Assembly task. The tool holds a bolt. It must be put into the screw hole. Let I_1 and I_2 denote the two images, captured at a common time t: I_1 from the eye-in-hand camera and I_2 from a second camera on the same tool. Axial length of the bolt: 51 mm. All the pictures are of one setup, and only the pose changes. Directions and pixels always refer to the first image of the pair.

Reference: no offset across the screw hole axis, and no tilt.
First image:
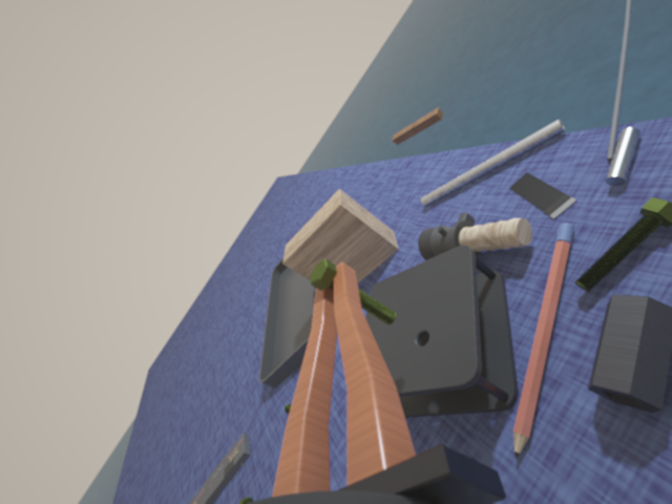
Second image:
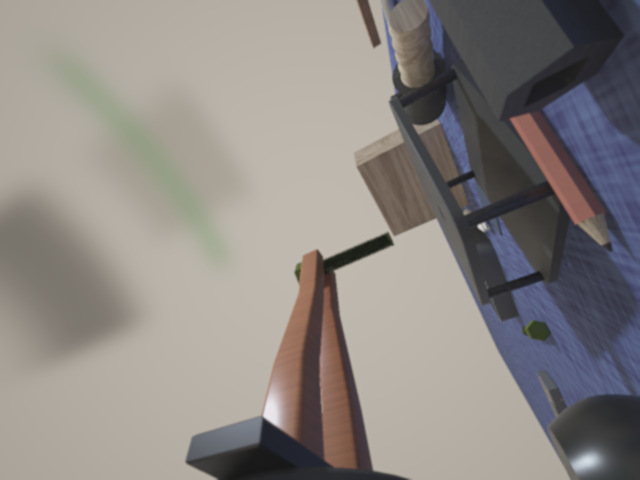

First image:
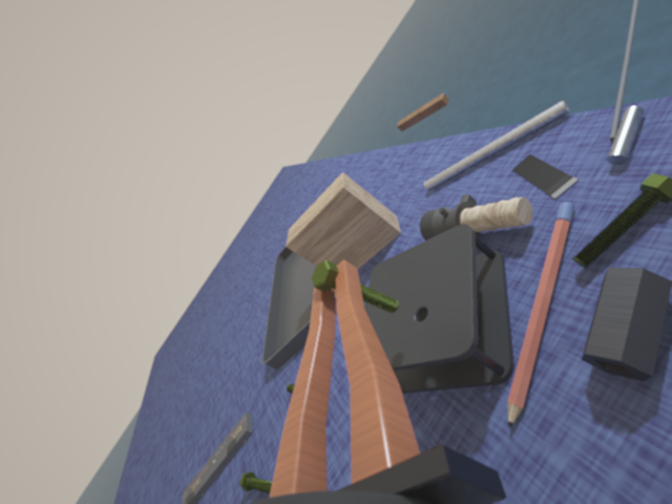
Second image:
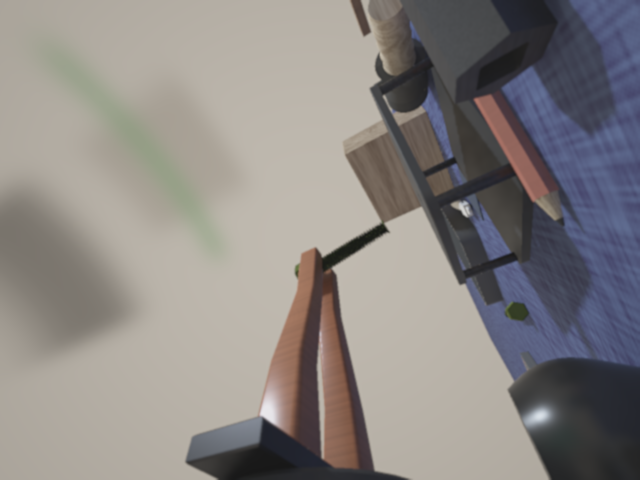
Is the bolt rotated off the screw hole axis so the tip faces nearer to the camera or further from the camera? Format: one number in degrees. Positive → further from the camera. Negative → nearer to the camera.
+7
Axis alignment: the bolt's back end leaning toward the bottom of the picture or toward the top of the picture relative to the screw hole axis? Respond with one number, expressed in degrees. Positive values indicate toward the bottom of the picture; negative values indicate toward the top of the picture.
+7
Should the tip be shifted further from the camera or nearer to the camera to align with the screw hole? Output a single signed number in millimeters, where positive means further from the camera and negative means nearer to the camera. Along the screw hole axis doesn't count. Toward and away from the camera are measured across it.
+1.5
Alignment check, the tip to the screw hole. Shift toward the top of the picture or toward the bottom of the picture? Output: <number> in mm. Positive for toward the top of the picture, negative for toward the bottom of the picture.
+5.0
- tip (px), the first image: [393, 306]
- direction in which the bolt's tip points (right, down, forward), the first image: [0.78, 0.39, 0.49]

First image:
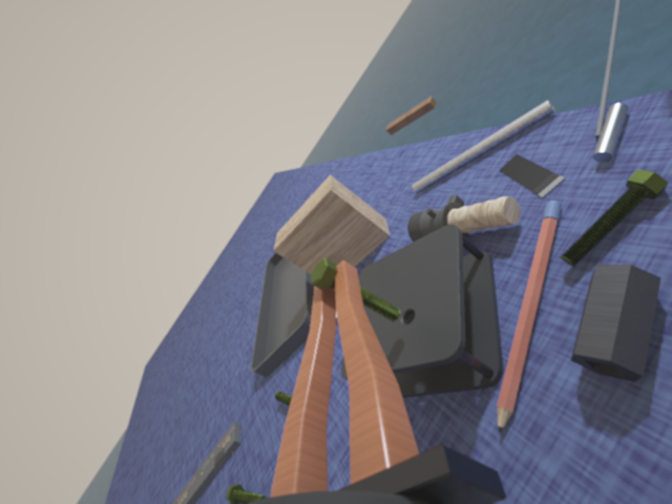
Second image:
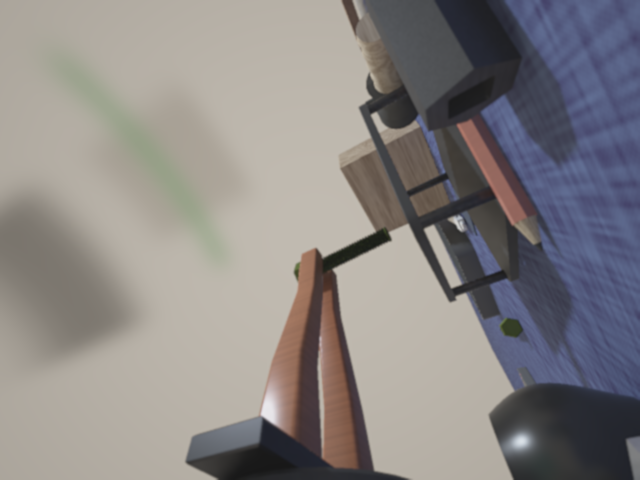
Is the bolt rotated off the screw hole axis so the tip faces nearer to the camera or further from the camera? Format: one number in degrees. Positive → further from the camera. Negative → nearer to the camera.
-1
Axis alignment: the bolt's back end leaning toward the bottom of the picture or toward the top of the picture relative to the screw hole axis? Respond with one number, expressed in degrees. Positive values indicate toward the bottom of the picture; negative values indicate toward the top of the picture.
+3
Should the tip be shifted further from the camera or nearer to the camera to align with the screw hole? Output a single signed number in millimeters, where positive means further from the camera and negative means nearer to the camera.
+4.5
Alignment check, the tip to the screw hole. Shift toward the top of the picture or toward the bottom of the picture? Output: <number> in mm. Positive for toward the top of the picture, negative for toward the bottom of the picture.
+2.9
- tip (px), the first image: [395, 315]
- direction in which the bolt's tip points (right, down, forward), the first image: [0.79, 0.48, 0.37]

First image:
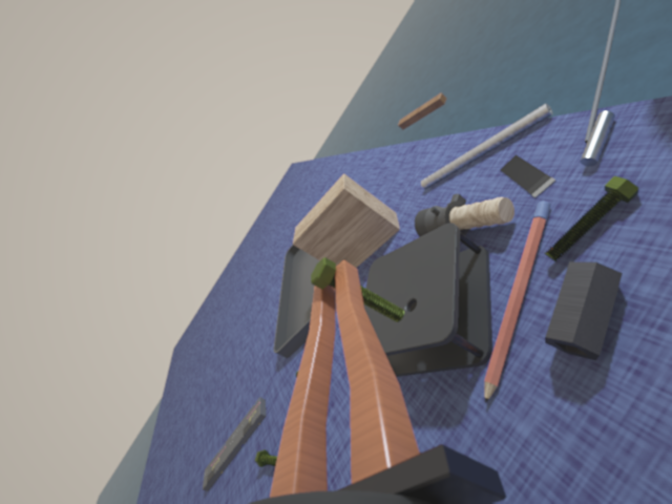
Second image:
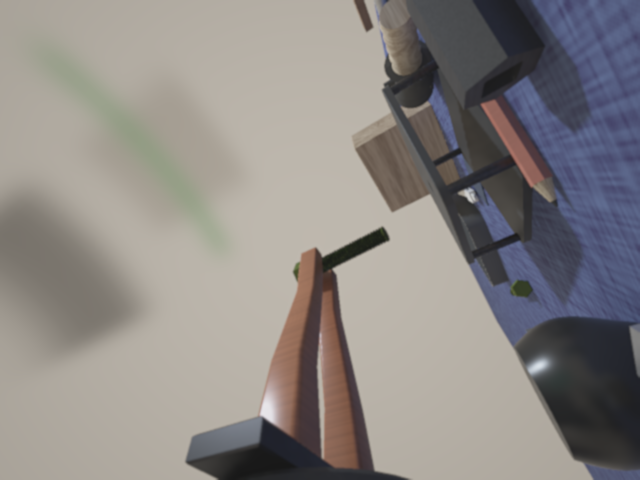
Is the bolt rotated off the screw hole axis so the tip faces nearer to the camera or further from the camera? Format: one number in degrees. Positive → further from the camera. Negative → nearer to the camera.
-6
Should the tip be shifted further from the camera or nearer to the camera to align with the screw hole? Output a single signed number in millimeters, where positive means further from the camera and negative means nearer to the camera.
+32.5
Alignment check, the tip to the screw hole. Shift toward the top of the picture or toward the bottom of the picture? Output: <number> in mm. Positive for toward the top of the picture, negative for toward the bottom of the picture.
+8.5
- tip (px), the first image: [399, 315]
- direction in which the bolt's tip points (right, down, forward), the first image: [0.83, 0.48, 0.27]

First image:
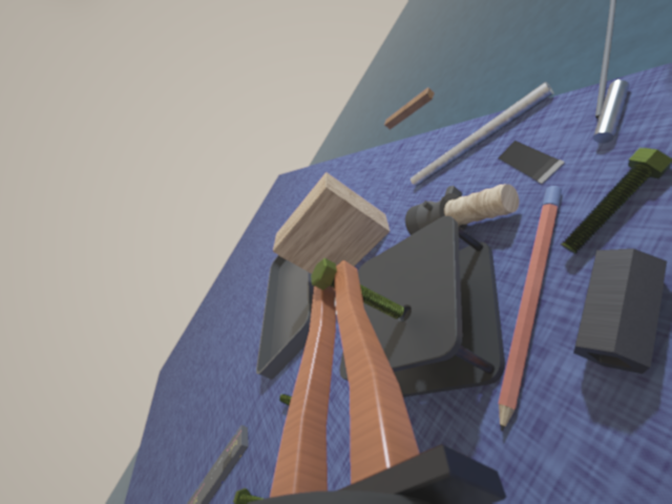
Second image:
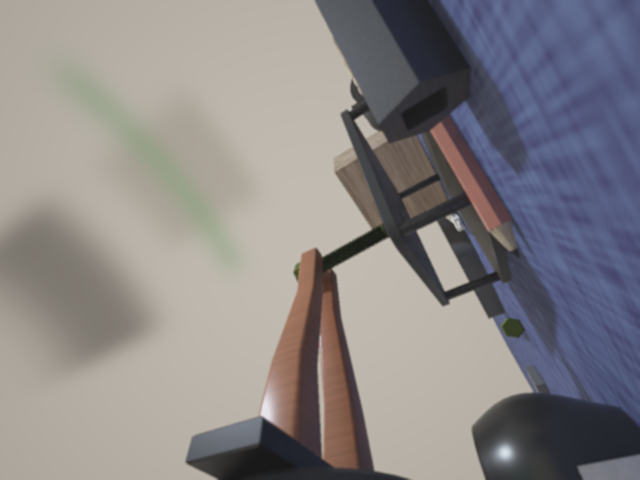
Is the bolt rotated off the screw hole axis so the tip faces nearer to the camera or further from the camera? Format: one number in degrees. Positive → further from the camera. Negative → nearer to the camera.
-2
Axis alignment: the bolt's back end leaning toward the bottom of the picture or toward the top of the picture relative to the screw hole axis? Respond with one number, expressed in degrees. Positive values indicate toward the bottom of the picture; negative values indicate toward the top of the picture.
+3
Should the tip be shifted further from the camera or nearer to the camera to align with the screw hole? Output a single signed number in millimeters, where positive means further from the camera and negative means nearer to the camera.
+2.1
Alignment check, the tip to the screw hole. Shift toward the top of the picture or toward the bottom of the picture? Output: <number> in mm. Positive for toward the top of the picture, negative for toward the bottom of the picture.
+1.3
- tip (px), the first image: [398, 312]
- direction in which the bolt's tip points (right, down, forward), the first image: [0.83, 0.45, 0.33]
